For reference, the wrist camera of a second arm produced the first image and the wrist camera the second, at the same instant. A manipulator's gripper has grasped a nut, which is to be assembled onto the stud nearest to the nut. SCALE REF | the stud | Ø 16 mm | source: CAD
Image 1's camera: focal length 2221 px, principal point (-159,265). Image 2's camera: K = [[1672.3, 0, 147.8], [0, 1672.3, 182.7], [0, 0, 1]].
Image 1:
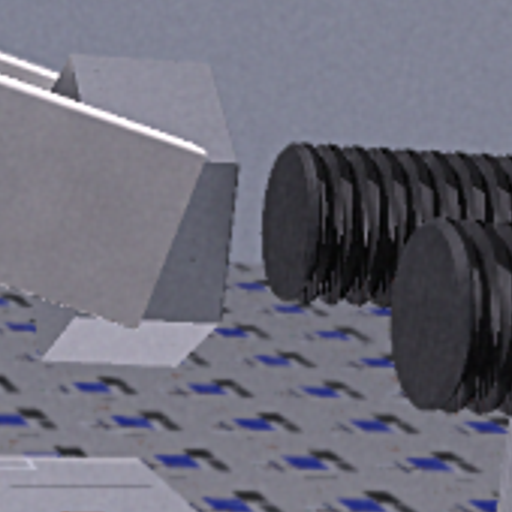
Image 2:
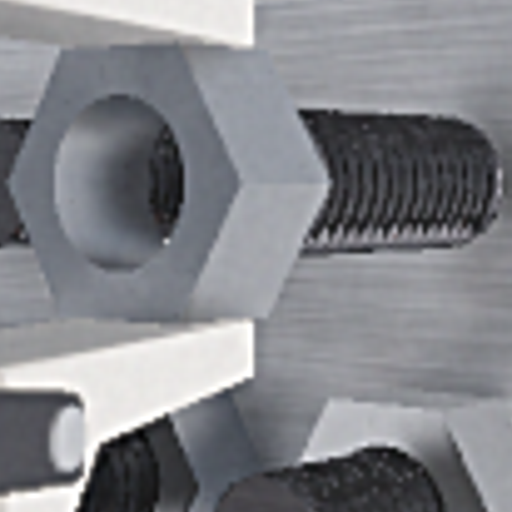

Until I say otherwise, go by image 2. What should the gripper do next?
It's lined up and straight, so slide it straight on.
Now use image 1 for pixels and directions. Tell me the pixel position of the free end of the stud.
(284,222)
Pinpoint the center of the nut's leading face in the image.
(195,217)
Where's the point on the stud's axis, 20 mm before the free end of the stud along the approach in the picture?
(79,210)
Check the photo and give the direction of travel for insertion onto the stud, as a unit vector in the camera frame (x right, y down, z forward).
[0.99, 0.05, 0.11]
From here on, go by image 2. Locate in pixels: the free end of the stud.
(264,182)
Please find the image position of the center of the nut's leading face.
(210,183)
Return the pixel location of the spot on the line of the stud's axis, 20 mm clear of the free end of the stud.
(134,182)
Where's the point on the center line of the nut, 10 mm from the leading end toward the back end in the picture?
(143,183)
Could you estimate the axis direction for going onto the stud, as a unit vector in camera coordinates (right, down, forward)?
[0.66, 0.00, 0.75]
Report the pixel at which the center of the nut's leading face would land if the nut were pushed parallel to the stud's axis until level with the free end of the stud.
(264,183)
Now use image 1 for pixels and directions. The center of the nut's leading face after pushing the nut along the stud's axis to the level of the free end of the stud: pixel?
(284,222)
